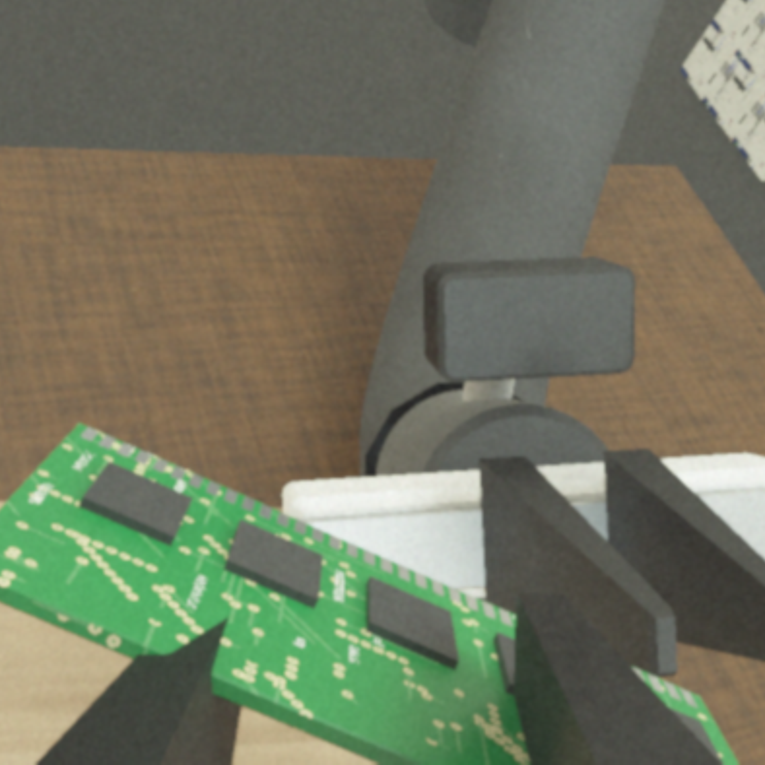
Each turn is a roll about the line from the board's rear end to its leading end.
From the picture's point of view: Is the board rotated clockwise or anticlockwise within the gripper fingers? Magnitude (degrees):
Clockwise, 25 degrees
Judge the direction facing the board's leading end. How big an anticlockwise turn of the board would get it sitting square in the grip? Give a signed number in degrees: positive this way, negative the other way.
-25
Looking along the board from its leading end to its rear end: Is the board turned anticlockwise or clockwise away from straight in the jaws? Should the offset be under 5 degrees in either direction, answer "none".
Anticlockwise
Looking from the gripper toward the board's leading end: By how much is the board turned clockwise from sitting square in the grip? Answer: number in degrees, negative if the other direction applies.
25
